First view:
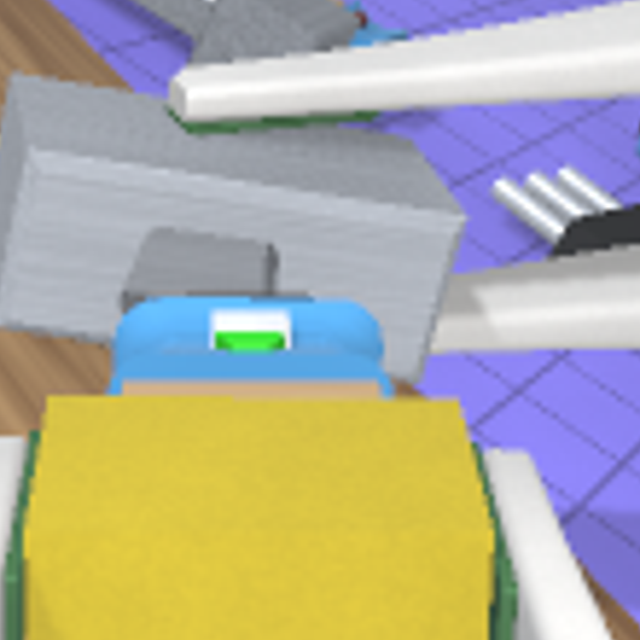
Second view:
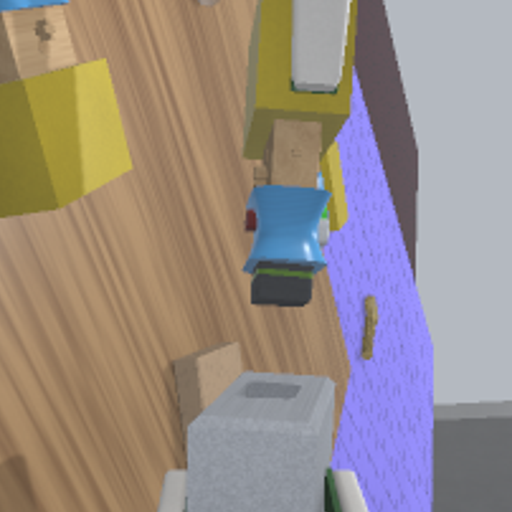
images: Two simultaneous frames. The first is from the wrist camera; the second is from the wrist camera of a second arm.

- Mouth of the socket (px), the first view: (204, 279)
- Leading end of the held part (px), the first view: (247, 337)
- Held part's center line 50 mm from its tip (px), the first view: (257, 614)
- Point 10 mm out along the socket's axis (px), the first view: (220, 320)
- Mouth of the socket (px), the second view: (270, 390)
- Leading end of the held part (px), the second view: (280, 303)
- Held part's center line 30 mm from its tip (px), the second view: (290, 134)
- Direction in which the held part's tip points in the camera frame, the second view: [-0.06, 1.00, 0.01]
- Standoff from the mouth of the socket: 16 mm
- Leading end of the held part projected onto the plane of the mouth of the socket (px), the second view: (276, 391)
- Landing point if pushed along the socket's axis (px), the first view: (220, 270)

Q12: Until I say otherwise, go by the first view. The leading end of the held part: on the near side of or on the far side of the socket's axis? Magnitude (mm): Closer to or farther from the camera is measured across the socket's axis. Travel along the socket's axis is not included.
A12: 0 mm

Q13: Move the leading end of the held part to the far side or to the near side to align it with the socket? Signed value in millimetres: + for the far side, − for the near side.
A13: 0

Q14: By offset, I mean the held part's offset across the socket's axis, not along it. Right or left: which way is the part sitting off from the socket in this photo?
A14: right

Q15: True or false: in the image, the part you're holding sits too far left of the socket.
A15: False

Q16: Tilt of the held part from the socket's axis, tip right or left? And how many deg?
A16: Right, 8°

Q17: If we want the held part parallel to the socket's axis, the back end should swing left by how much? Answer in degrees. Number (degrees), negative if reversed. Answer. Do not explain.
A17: -8

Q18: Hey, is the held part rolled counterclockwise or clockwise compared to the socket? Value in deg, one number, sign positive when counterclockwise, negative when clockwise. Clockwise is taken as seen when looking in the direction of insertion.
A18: +12

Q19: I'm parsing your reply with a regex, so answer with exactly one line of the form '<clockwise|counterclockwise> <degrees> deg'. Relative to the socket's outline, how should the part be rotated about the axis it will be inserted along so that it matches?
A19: clockwise 12 deg

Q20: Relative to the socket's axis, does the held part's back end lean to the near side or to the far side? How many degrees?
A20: Near side, 5°

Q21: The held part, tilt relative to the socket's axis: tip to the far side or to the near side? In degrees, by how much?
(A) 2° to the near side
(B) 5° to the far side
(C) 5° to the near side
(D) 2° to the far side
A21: B

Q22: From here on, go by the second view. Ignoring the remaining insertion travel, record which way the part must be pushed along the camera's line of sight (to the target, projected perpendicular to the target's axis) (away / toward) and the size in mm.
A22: Away, 2 mm
